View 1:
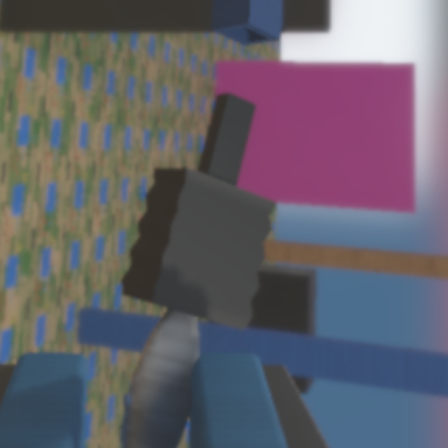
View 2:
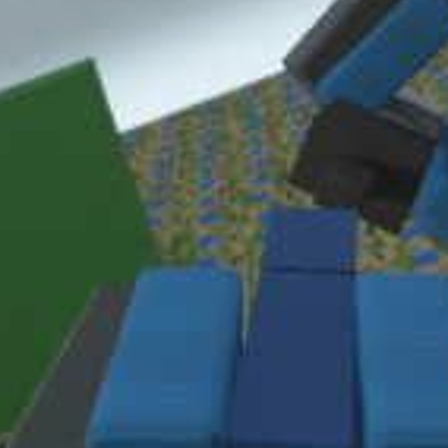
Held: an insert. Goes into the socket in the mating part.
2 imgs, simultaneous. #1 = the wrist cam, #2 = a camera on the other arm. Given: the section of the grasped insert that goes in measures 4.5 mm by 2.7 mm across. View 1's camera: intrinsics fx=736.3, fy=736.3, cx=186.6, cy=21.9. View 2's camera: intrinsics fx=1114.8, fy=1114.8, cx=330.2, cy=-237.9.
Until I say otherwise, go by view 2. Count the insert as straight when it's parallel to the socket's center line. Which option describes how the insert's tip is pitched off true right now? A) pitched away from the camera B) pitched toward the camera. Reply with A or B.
B
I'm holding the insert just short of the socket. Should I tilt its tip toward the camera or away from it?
Away from the camera.
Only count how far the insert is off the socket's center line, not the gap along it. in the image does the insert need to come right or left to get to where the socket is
left
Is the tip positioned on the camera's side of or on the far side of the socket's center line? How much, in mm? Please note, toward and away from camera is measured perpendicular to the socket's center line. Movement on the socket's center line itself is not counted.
0 mm
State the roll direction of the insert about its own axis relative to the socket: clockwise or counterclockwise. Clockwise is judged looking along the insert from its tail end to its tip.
counterclockwise
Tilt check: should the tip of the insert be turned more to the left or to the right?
right
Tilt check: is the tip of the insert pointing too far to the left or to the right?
left
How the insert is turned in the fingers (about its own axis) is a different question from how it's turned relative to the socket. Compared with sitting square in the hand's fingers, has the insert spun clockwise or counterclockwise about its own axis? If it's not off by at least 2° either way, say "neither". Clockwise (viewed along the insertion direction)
clockwise
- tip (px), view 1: (236,99)
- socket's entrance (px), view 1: (246,35)
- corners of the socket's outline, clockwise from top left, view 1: (225,31), (246,27), (268,38), (247,42)
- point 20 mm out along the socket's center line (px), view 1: (240,190)
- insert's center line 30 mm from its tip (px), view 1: (172,351)
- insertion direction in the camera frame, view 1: [0.07, -0.94, 0.32]
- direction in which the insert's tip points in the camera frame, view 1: [0.26, -0.90, 0.35]
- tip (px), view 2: (337,200)
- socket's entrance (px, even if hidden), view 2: (314,240)
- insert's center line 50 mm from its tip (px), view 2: (401,111)
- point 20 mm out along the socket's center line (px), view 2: (323,161)
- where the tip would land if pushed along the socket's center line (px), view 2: (334,240)
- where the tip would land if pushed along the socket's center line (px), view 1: (239,31)
